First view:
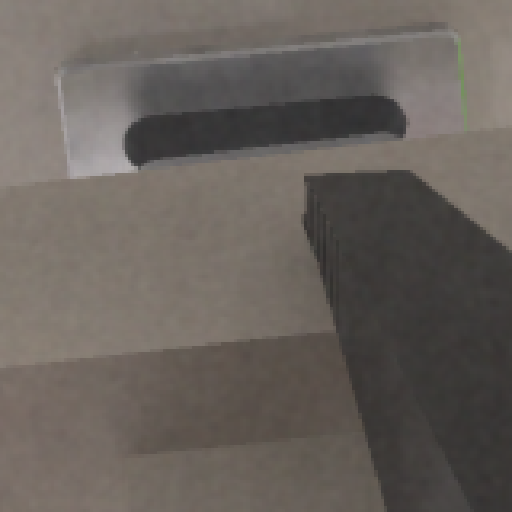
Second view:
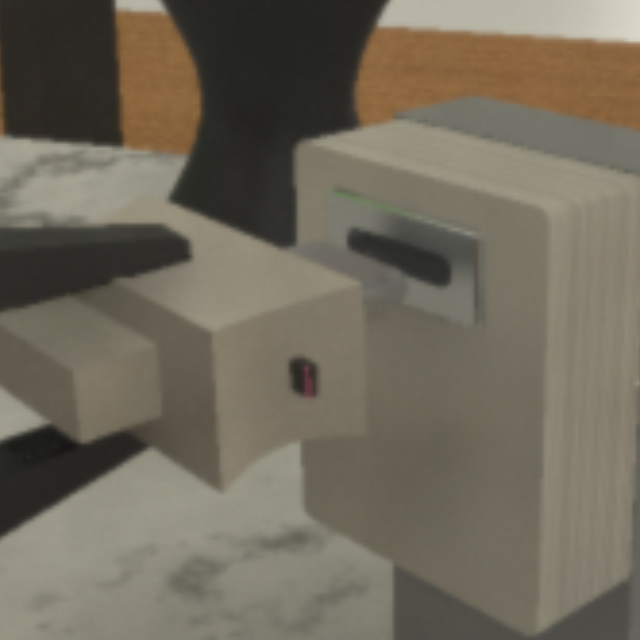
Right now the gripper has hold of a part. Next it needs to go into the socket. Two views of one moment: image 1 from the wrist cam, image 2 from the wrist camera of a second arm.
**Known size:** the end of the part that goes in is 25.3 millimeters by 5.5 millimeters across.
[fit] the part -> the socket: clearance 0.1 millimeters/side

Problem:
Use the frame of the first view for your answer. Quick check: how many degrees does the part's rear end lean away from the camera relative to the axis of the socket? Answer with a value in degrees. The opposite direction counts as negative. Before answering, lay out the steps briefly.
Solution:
Tip at x=271, y=174
30 mm back along its center line: x=337, y=356
If it were straight, that would be at x=308, y=370
The difference has a component of 9.4 px toward the camera
At about 13.41 px/mm, that's 9.4 / 13.41 = 0.7 mm
Its rear end leans asin(0.7 / 30) = 1° that way, so its tip points away from the camera
Answer: -1
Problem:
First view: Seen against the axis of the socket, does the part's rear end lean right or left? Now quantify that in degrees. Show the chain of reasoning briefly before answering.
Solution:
Tip at x=271, y=174
30 mm back along its center line: x=337, y=356
If it were straight, that would be at x=308, y=370
The difference has a component of 32.1 px right
At about 14.93 px/mm, that's 32.1 / 14.93 = 2.2 mm
Its rear end leans asin(2.2 / 30) = 4° that way, so its tip points left
Answer: 4° right
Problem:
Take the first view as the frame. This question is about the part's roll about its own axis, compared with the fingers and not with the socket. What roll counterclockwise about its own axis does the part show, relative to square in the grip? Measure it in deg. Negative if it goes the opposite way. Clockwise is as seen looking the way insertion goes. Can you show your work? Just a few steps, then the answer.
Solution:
Across its tip, its midline runs from x=134, y=191 to x=409, y=158
Square in the fingers, that would run from x=133, y=181 to x=410, y=167
So it's rolled about 4° counterclockwise
Answer: 4
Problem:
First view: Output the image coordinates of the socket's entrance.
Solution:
x=263, y=134
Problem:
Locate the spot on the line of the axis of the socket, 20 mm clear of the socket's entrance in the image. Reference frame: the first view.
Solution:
x=283, y=241
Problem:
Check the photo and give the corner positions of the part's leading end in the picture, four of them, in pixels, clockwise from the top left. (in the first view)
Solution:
x=130, y=162, x=406, y=129, x=412, y=187, x=138, y=219
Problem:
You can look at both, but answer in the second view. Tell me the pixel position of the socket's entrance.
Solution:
x=397, y=256
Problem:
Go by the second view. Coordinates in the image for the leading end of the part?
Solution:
x=360, y=269
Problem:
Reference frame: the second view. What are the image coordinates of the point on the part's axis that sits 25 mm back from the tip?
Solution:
x=234, y=308
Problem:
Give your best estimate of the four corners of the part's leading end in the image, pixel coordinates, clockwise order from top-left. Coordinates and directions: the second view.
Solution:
x=317, y=237, x=406, y=272, x=407, y=303, x=318, y=265
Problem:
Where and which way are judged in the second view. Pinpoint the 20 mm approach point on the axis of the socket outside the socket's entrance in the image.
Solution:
x=307, y=285
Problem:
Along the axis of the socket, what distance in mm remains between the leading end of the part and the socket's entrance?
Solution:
8.4 mm
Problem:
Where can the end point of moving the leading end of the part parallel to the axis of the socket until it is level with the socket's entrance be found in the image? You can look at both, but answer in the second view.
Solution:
x=397, y=257
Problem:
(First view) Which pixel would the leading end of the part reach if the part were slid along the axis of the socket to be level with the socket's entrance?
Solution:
x=263, y=133
